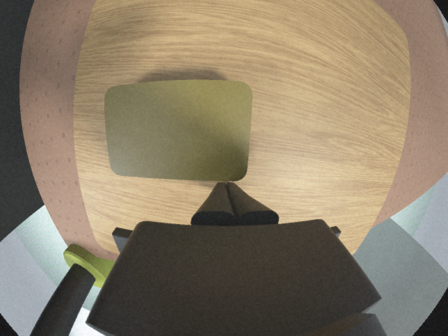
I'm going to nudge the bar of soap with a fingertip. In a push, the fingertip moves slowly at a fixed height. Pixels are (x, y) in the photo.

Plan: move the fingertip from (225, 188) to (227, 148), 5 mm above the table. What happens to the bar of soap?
It slides, and turns counterclockwise by about 20° (seen from above).
